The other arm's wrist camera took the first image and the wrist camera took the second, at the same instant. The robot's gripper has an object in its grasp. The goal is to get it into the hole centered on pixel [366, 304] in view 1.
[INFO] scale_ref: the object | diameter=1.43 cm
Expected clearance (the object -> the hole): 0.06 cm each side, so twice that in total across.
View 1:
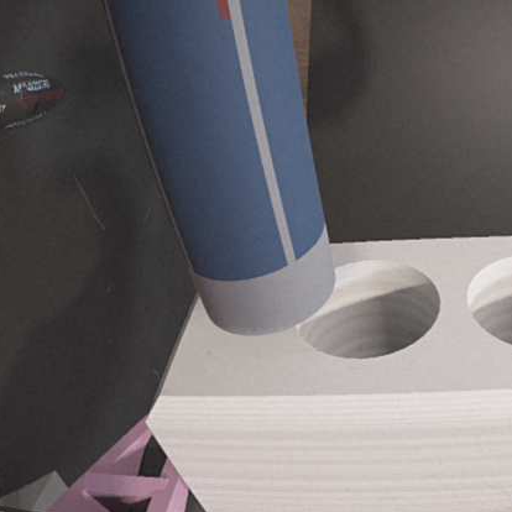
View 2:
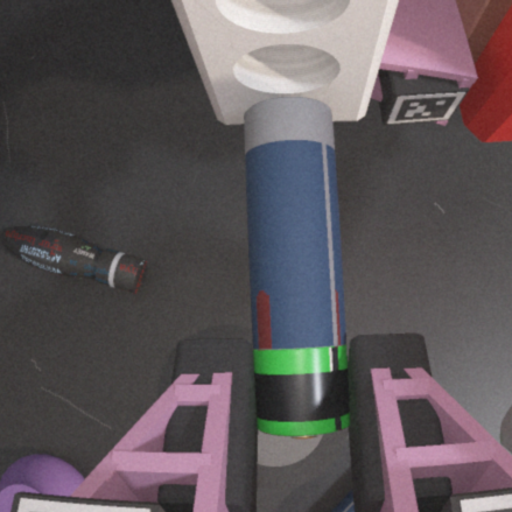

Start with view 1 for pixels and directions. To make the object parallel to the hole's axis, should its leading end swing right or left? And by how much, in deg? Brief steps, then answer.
Leading end at [270, 289]
20 mm back along its center line: [221, 114]
If it were straight, that would be at [225, 112]
The difference has a component of 4.4 px left
At about 11.48 px/mm, that's 4.4 / 11.48 = 0.4 mm
Its tail end leans asin(0.4 / 20) = 1° that way, so its leading end points right
Answer: Left, 1°
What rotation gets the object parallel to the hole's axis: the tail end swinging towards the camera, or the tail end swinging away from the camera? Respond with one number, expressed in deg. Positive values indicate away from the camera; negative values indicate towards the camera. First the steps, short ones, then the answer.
If it were straight, the object would be seen about 53° from end-on
It's seen about 52° from end-on
Its tail end leans 53 - 52 = 1° towards the camera, so its leading end points away from the camera
Answer: 1
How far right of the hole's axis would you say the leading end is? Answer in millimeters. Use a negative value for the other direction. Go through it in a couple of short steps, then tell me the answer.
Leading end at [270, 289], hole at [366, 304]
Gap along the axis ≈ 2.5 mm
Pushed straight in, it lands at [275, 307]
Its miss has a component of 90.1 px left
Scale that way ≈ 9.35 px/mm
Offset = 90.1 / 9.35 = 9.6 mm
Answer: -9.6
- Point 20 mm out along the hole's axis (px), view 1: [342, 128]
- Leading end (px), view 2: [287, 113]
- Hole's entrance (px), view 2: [286, 70]
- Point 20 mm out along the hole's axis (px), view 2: [290, 201]
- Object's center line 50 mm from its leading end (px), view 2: [303, 427]
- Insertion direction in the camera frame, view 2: [-0.03, -1.00, 0.07]
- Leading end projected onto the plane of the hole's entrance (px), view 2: [287, 99]
